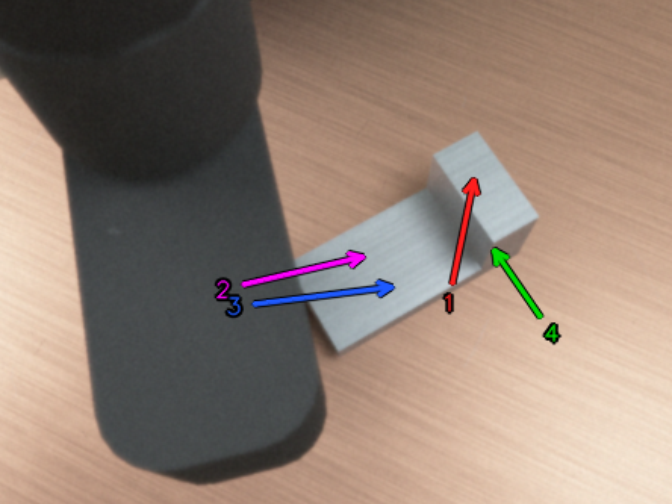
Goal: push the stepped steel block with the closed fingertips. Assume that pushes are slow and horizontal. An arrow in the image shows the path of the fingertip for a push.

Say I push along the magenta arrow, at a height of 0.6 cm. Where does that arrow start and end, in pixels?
From (243, 284) to (362, 256)

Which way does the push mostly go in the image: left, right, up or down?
right

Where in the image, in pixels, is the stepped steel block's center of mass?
(432, 237)

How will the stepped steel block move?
It slides along with almost no turn.
